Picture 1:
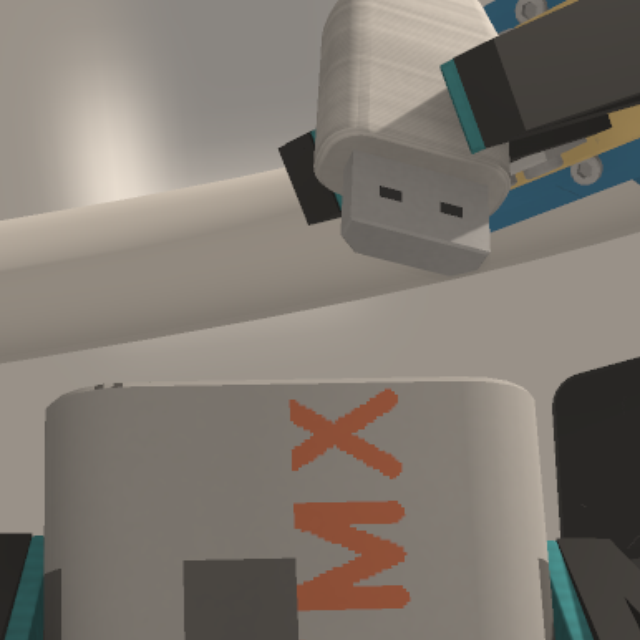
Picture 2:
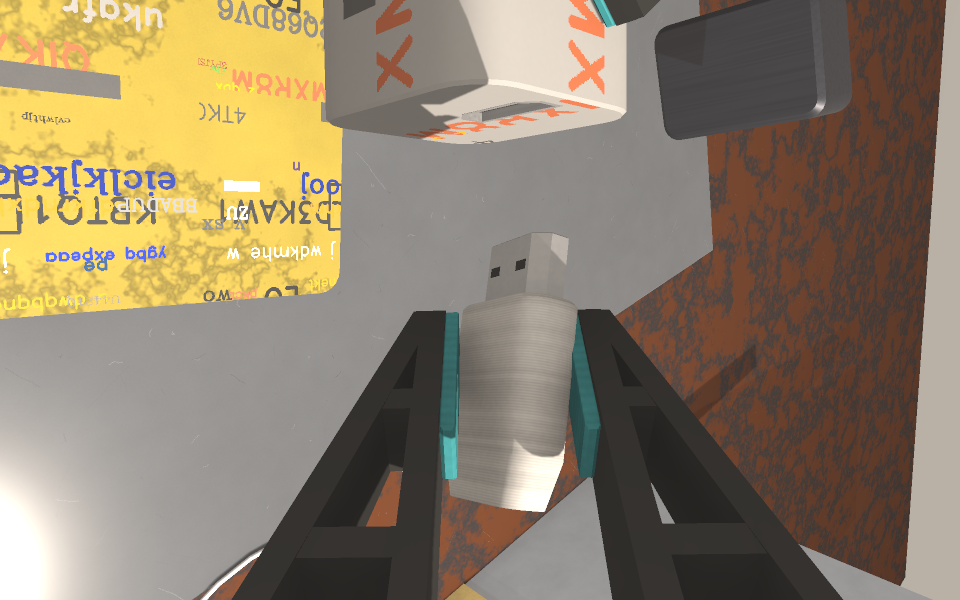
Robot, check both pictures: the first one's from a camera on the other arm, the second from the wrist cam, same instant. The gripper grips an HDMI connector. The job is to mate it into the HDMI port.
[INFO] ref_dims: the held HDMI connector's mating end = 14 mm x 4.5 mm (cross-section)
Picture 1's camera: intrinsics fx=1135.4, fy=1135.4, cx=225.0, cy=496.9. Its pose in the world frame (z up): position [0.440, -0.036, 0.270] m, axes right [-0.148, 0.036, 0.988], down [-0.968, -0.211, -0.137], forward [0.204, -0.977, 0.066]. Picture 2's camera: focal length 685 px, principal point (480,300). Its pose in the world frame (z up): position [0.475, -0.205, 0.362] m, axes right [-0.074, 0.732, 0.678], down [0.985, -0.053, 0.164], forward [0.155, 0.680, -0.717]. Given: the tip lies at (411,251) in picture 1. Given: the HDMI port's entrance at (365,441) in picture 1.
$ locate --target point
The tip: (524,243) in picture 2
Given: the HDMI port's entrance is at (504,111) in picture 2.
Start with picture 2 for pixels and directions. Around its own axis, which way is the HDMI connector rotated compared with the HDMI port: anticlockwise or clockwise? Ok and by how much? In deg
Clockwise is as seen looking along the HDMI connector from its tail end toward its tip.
Anticlockwise, 13°
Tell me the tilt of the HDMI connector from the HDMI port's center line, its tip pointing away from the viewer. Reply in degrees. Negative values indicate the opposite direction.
17
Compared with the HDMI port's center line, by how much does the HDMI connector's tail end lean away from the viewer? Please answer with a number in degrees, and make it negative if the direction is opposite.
-17
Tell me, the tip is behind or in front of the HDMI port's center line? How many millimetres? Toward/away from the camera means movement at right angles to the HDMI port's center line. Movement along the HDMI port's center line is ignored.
In front, 5 mm
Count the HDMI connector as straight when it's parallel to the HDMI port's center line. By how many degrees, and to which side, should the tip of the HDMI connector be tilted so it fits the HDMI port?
7° to the left
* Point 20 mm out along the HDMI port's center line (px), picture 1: (354,233)
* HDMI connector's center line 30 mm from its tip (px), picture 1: (412,38)
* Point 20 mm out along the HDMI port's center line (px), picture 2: (505,250)
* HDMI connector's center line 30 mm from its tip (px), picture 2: (499,464)
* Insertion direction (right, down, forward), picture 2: [-0.01, -1.00, -0.07]
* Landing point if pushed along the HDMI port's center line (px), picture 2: (523,103)
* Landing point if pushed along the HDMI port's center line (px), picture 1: (424,446)
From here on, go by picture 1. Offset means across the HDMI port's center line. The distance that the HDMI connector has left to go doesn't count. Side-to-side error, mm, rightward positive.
5 mm
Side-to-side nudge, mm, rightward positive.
-5 mm
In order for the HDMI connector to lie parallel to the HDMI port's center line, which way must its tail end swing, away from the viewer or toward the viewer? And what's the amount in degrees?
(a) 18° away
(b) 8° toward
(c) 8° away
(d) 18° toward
d
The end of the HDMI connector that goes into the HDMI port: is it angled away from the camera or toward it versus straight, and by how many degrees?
Toward the camera, 18°
